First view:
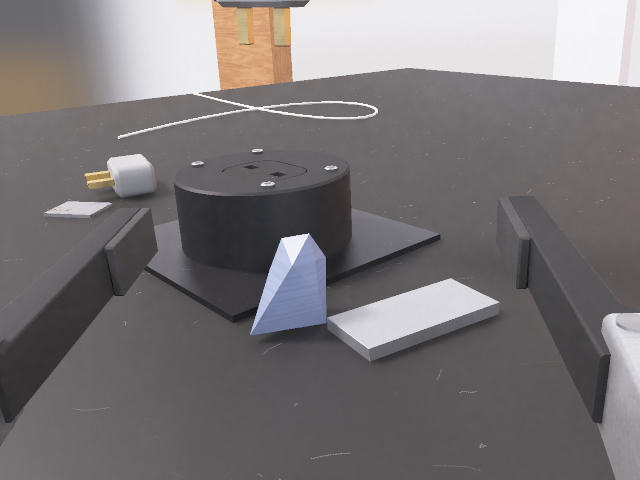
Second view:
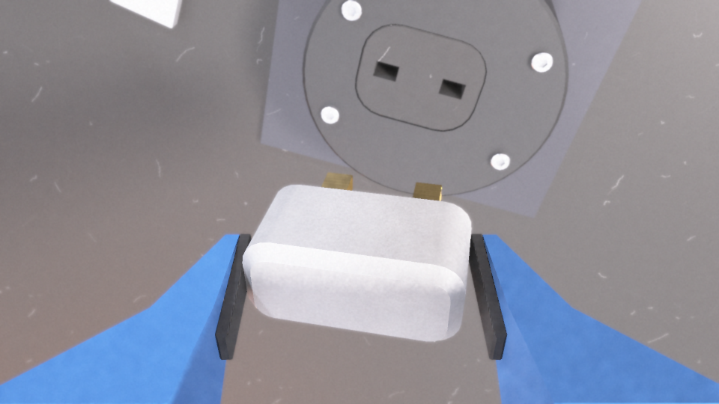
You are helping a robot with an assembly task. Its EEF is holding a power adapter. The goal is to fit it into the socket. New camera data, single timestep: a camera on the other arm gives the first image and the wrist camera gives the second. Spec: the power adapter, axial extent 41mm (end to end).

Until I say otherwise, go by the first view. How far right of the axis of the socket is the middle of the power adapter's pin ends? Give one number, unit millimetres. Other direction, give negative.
4

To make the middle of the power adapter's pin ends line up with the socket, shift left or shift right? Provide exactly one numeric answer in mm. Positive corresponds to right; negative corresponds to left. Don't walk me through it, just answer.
-4

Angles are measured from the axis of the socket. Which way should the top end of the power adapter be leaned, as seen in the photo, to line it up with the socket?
Left

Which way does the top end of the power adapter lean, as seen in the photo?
Right

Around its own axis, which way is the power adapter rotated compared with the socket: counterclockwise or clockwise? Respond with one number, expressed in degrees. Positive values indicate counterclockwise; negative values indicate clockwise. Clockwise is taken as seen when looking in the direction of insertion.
12
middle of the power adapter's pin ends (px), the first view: [264, 45]
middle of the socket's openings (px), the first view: [264, 170]
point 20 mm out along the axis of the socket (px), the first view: [261, 129]
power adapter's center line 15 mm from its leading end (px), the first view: [262, 10]
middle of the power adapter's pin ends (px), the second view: [384, 184]
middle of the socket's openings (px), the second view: [419, 80]
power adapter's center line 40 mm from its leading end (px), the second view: [349, 297]
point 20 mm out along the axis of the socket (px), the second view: [413, 107]
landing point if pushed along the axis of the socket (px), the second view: [407, 87]
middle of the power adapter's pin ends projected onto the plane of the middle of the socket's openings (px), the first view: [273, 170]
